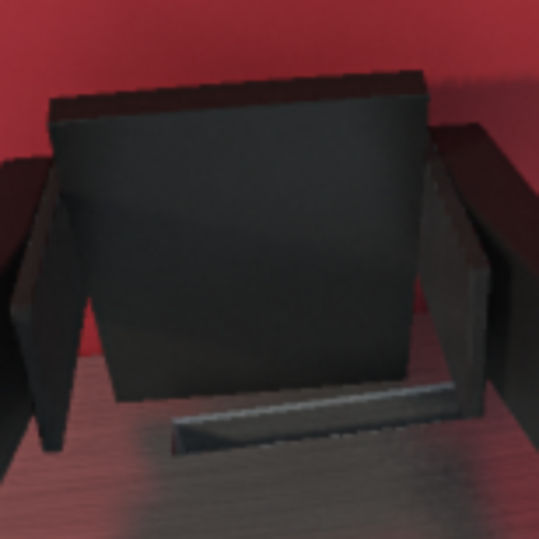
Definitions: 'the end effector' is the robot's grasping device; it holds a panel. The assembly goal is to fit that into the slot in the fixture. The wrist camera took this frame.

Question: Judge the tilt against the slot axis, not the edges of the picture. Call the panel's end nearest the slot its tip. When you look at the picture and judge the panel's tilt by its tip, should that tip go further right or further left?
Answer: The tip should go further right.
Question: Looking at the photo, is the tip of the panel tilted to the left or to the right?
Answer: To the left.
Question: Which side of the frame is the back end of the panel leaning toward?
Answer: Right
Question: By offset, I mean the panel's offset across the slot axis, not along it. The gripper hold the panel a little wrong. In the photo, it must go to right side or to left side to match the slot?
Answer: Right side
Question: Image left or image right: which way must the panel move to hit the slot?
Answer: Image right
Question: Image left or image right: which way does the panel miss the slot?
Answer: Image left
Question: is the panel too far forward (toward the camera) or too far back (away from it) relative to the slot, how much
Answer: too far back, 6.5 mm
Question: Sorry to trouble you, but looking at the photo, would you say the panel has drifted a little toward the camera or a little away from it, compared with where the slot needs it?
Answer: away
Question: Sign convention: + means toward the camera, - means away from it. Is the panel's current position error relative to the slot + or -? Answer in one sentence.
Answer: The error is -.
